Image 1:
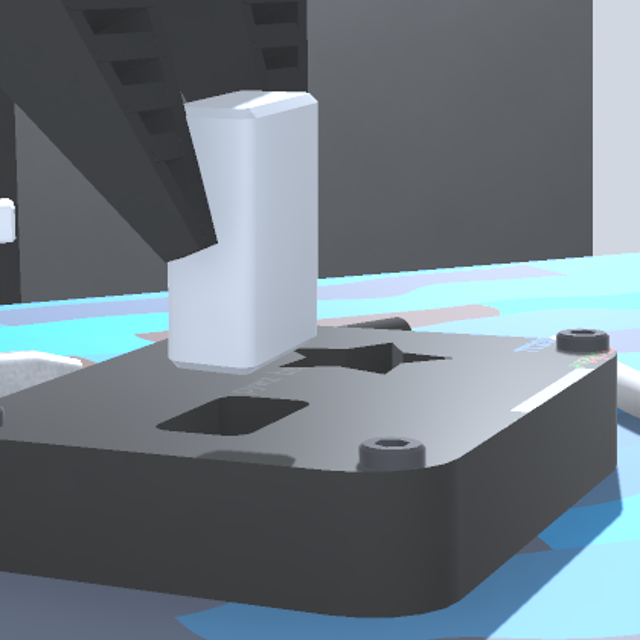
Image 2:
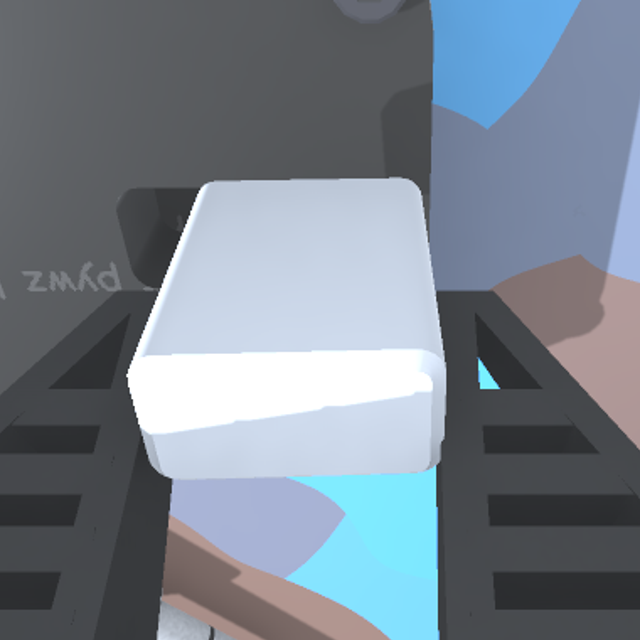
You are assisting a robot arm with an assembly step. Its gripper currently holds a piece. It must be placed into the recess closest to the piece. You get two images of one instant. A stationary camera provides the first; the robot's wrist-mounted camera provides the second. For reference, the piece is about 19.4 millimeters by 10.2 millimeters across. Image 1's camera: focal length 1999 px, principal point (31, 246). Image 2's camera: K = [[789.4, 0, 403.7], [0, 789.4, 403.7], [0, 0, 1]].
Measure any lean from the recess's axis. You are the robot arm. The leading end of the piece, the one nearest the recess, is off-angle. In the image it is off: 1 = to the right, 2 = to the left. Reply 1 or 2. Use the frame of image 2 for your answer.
2

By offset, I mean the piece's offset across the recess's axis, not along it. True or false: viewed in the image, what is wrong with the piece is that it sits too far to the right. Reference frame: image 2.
True

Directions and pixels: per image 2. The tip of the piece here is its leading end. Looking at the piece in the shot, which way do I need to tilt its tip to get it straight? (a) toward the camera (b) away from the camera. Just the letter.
a

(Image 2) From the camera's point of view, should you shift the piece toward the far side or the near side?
The far side

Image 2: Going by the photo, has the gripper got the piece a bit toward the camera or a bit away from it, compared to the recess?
A bit toward the camera, 9.5 mm.

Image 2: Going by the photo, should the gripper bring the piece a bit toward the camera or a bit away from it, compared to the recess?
A bit away from the camera, 9.5 mm.
